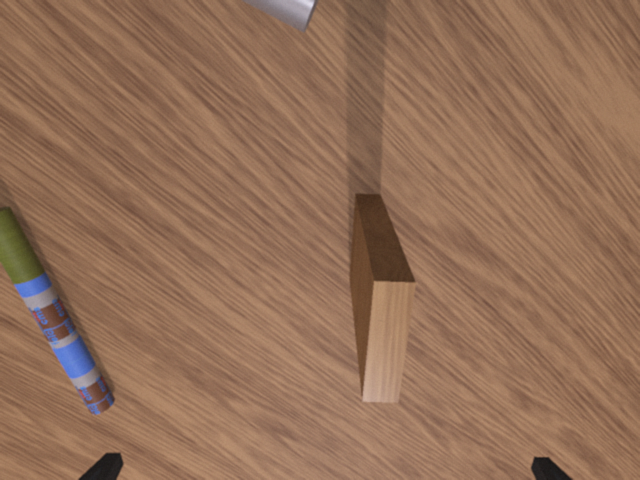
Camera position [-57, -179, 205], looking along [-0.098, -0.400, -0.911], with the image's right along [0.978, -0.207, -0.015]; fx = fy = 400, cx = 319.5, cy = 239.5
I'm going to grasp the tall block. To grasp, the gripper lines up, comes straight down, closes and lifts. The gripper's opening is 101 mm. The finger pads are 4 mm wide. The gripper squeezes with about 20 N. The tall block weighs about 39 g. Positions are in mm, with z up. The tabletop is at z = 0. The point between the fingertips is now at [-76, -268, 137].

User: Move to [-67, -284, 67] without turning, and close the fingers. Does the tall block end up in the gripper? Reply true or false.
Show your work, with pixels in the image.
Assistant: Open fingertips: [234, 330] and [474, 331]
Their height above the table: 67 mm
Way in: clear.
The fingers overlap it by 26 mm from their tips.
Width at the pads: 15 mm
Once gripped, the pads press on it head-on.
Weight: about 39 g
Center of mass: [372, 279], 13 mm horizontally from the middle of where it's gripped
The pads can hold that.
Answer: true

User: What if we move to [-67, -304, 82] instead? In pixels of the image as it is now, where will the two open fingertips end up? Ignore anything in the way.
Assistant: [242, 392] and [490, 394]
